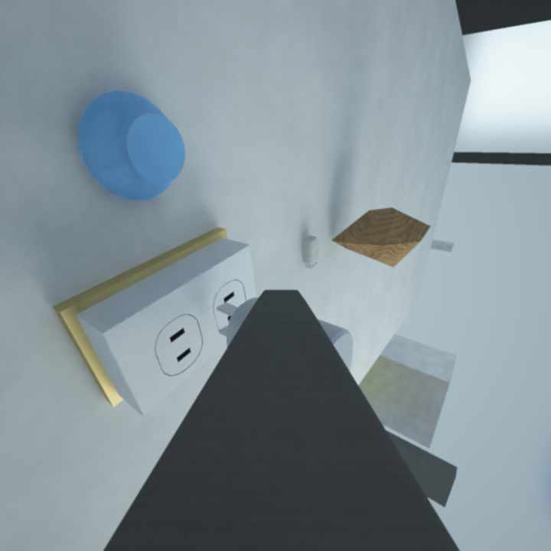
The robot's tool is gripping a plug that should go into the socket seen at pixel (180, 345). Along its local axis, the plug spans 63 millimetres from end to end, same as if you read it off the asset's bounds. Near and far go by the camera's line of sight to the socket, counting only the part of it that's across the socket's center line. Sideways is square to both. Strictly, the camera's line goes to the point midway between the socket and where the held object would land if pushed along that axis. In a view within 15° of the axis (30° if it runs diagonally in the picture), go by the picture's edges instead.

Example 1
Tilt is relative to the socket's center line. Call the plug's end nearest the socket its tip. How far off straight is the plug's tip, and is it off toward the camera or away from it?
4°, away from the camera

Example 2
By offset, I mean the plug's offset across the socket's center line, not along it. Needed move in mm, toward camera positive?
5 mm

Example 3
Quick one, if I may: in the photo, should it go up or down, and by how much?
Down, 20 mm

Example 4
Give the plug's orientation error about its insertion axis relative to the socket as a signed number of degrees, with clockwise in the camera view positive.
10°

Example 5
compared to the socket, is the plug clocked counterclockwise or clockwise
clockwise
